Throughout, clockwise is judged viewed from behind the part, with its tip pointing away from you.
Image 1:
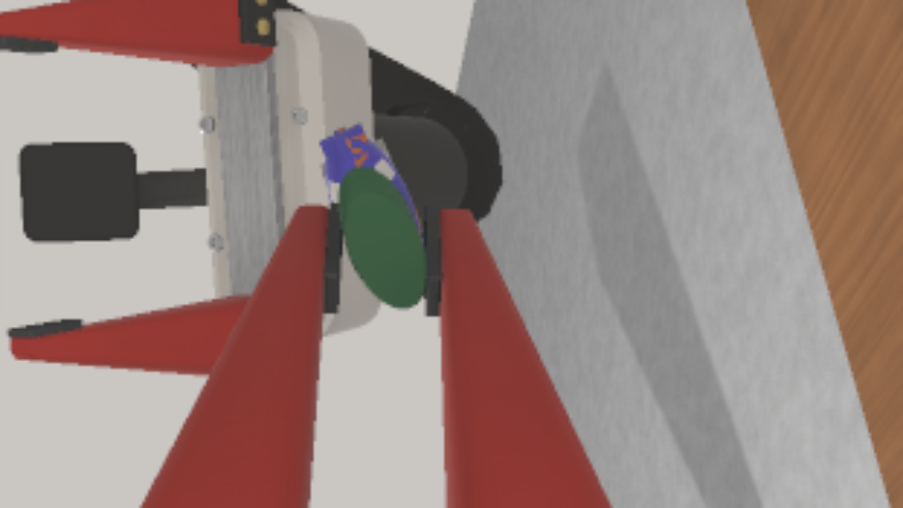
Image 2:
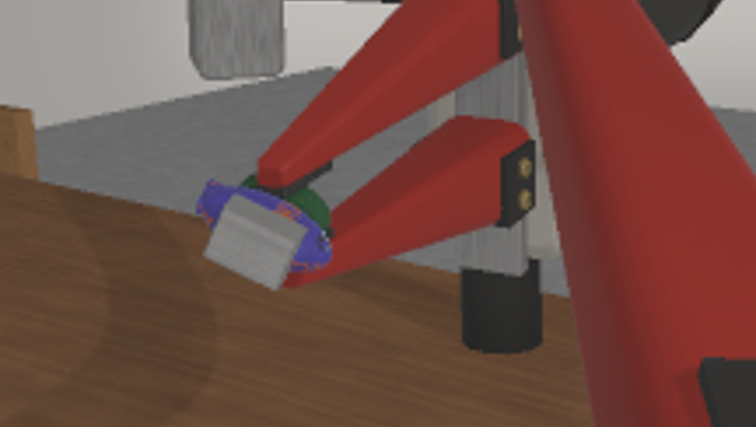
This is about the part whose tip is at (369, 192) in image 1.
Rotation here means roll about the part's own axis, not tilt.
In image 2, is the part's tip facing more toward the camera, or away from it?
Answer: Toward
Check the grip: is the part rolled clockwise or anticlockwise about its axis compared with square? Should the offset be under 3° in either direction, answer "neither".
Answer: Anticlockwise
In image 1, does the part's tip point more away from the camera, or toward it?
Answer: Away
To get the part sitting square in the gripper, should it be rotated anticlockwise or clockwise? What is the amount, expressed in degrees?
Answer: Clockwise, 25°
